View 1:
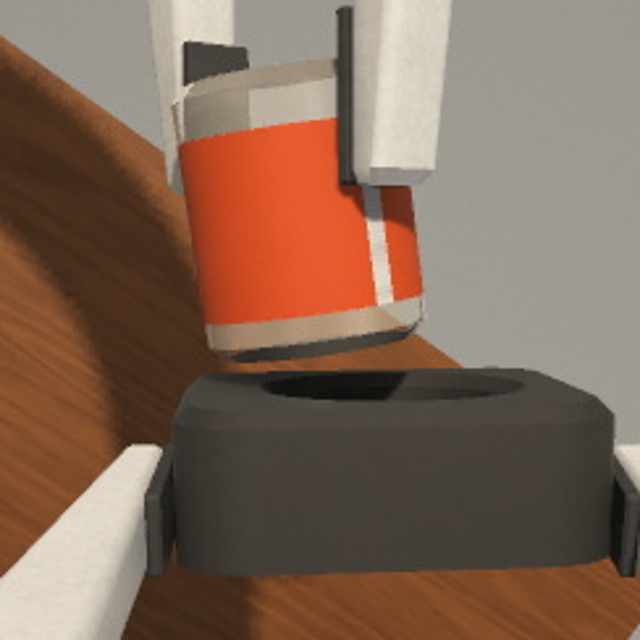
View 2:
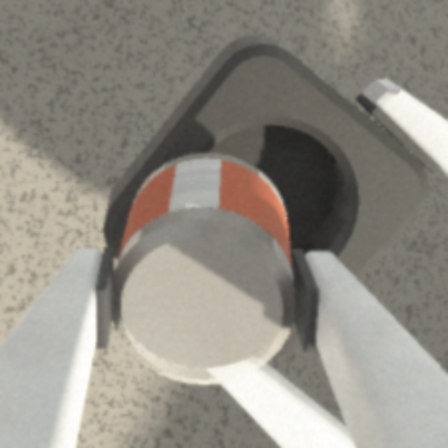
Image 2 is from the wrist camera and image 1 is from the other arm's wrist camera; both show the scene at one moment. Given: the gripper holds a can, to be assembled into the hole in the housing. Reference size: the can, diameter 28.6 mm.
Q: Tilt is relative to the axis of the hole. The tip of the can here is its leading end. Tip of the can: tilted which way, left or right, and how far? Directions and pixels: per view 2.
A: 5° to the right

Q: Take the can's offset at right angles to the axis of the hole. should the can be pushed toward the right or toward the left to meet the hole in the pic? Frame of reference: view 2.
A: toward the right

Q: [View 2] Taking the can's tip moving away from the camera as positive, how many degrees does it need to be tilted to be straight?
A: 5°
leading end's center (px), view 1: (319, 346)
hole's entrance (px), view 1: (392, 385)
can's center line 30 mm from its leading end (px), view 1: (286, 111)
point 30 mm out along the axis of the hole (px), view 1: (391, 140)
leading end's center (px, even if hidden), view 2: (207, 223)
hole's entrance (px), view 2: (268, 206)
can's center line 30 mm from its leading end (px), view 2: (202, 298)
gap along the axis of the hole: 4.5 mm
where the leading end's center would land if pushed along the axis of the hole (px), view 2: (206, 216)
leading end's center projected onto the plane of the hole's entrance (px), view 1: (319, 380)

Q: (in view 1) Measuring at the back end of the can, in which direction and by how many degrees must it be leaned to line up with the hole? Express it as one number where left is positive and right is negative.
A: -7°

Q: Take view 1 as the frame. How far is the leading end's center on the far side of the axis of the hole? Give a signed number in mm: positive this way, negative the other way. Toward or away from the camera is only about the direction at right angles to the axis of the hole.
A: 7.0

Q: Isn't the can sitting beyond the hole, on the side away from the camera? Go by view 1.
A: Yes
